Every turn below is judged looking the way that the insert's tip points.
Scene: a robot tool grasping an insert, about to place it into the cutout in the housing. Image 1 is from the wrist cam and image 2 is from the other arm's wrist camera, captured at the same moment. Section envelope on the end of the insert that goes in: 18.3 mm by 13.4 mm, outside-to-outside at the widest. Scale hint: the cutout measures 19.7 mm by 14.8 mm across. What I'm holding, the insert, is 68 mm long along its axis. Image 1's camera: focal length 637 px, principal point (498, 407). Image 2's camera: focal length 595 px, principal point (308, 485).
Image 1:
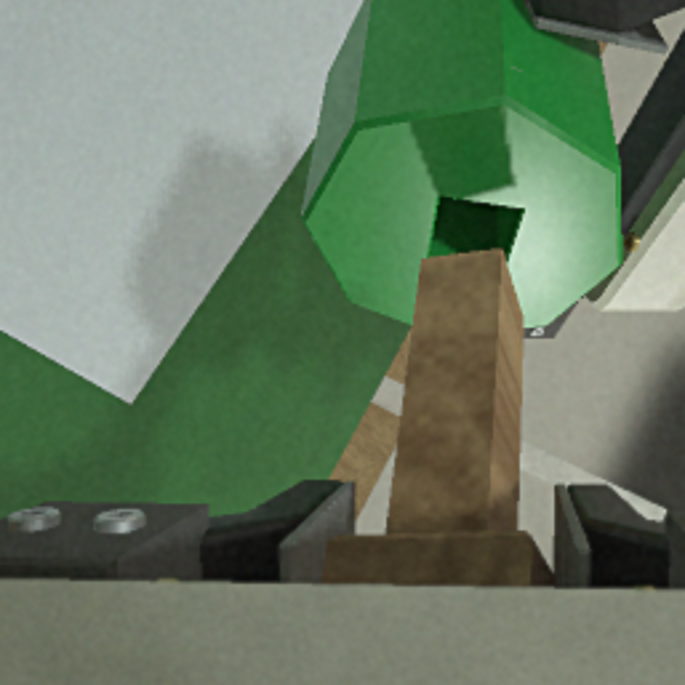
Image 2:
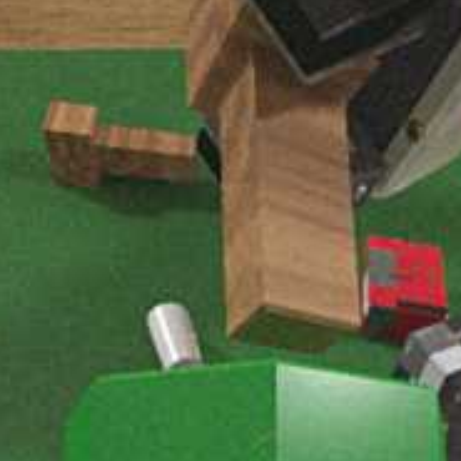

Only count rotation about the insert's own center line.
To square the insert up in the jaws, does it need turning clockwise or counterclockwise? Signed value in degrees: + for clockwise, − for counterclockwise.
+13
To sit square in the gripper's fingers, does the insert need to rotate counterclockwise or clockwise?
clockwise
